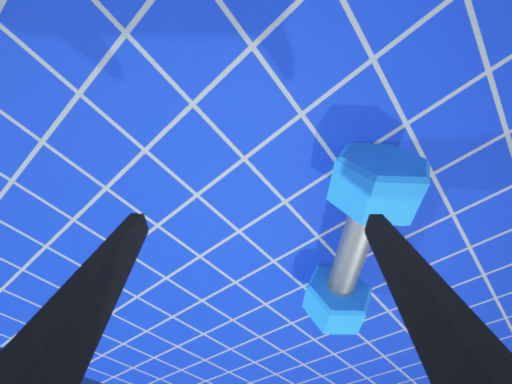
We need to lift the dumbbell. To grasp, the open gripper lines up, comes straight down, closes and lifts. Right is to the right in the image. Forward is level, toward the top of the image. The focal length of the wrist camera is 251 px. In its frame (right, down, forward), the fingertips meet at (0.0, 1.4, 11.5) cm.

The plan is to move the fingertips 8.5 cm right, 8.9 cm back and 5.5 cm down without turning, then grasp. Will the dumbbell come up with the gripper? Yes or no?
No
